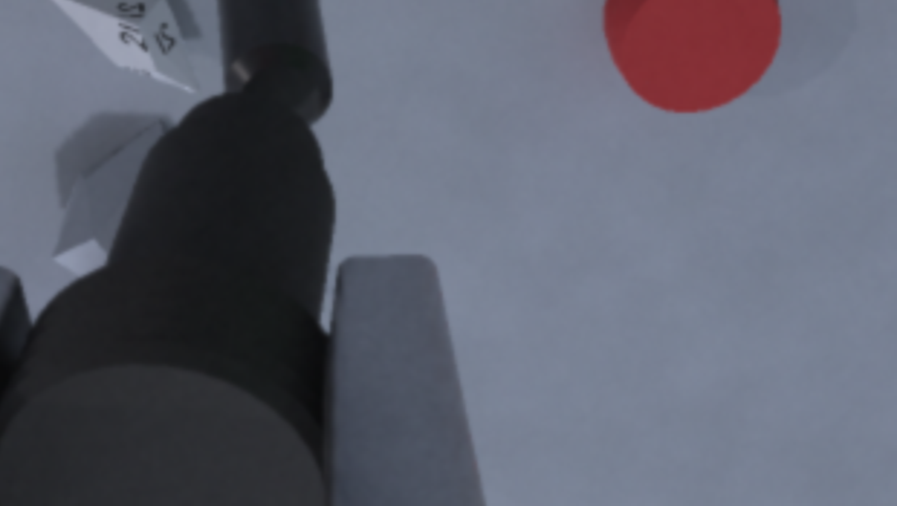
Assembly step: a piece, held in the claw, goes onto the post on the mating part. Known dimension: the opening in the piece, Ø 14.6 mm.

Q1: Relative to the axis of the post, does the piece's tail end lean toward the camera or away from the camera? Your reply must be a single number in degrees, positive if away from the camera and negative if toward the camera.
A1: -11

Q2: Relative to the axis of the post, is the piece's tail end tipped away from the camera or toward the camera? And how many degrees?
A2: Toward, 11°

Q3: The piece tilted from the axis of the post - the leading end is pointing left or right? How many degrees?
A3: Right, 9°

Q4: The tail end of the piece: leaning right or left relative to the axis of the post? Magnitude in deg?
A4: Left, 9°

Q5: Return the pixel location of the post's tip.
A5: x=280, y=99

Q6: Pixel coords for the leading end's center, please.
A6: x=247, y=162

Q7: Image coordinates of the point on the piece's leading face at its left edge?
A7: x=171, y=162

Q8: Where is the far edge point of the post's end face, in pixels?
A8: x=283, y=131

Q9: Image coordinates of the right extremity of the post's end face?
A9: x=319, y=96

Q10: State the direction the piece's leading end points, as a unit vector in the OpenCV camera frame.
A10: [-0.04, -0.62, 0.78]

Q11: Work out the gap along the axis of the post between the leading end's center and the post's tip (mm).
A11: 12.6 mm

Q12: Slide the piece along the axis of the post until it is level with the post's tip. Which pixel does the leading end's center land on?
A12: x=241, y=102
